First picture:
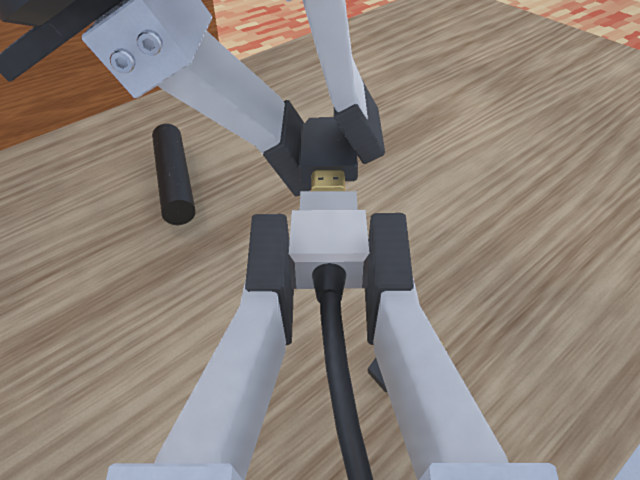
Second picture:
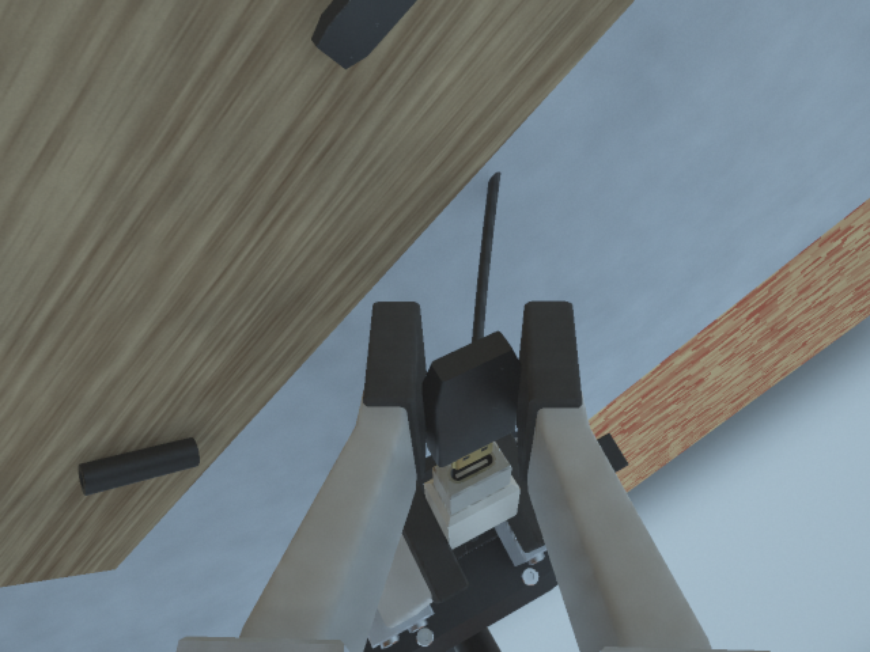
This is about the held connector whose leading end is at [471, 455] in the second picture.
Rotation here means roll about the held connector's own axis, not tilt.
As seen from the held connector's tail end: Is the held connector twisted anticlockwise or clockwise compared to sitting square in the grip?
Anticlockwise

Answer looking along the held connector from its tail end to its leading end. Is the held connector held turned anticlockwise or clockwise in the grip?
Anticlockwise

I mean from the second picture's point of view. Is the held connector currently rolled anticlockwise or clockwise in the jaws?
Anticlockwise

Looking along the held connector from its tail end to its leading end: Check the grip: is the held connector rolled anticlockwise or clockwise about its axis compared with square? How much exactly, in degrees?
30° anticlockwise
